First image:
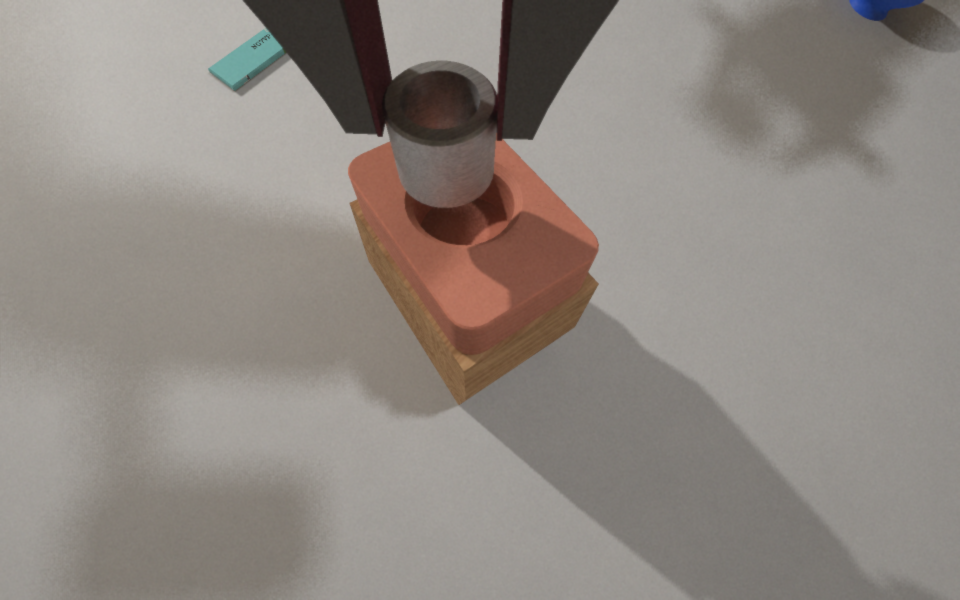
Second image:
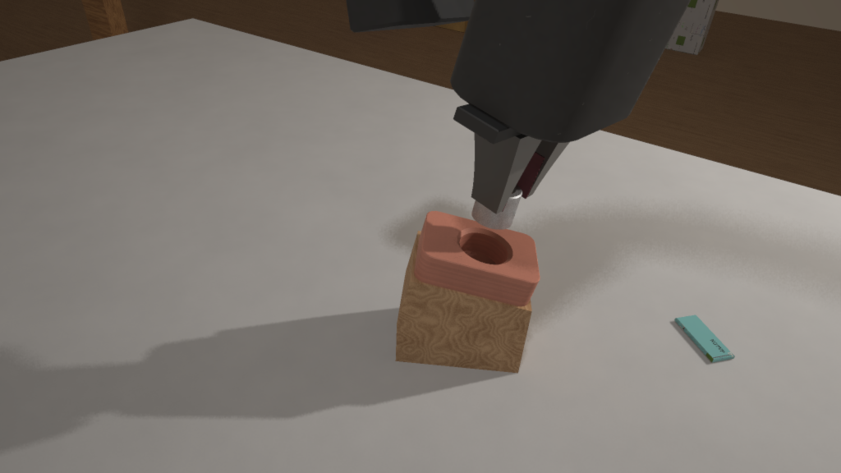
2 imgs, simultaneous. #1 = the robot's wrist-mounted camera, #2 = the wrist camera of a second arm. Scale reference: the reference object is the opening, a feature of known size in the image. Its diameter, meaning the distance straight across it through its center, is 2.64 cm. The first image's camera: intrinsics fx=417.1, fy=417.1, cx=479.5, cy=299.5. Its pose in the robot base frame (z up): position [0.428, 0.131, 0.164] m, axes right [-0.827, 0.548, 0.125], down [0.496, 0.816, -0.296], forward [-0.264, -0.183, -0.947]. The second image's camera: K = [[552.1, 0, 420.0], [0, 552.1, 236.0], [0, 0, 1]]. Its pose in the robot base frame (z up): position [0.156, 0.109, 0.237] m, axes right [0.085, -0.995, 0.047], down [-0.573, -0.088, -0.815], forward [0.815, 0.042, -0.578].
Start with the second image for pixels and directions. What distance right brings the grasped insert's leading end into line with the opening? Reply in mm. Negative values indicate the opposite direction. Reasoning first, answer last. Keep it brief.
Leading end at (491, 217), opening at (485, 245)
Gap along the axis ≈ 14.2 mm
Pushed straight in, it lands at (483, 239)
Its miss has a component of 3.9 px left
Scale that way ≈ 1.92 px/mm
Offset = 3.9 / 1.92 = 2.0 mm
Final answer: +2.0
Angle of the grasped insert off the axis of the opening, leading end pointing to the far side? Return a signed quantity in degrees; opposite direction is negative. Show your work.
If it were straight, the grasped insert would be seen about 59° from end-on
It's seen about 61° from end-on
Its tail end leans 61 - 59 = 2° to the far side, so its leading end points to the near side
Final answer: -2
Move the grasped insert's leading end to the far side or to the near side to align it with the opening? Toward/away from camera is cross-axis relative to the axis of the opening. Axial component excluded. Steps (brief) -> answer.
The second image: leading end at (491, 217), opening at (485, 245)
The first image: leading end at (446, 168), opening at (463, 198)
Let g be the gap along the axis, d the offset away from the second image's camera, and s the offset to the right in the second image
s ≈ -2.0 mm
In the second image it looks 14.4 mm out along the axis: 0.83 g + 0.55 d = 14.4
In the first image it looks -3.7 mm across the axis (right is positive): -0.95 d - 0.33 s = -3.7
Solving: g = 14.3 mm, d = 4.6 mm
Final answer: near side
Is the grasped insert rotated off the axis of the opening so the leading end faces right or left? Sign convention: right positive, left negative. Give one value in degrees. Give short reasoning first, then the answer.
Leading end at (491, 217)
10 mm back along its center line: (497, 201)
If it were straight, that would be at (498, 201)
The difference has a component of 1.2 px left
At about 2.0 px/mm, that's 1.2 / 2.0 = 0.6 mm
Its tail end leans asin(0.6 / 10) = 3° that way, so its leading end points right
Final answer: +3
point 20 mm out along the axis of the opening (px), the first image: (462, 135)
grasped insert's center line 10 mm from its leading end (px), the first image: (443, 134)
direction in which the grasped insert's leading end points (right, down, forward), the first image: [-0.01, 0.39, 0.92]
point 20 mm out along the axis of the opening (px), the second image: (497, 214)
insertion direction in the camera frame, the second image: [-0.24, 0.78, 0.57]
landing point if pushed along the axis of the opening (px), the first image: (449, 209)
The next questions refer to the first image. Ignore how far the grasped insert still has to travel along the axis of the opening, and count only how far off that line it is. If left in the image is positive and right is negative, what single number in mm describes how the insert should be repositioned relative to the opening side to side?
-3.8 mm
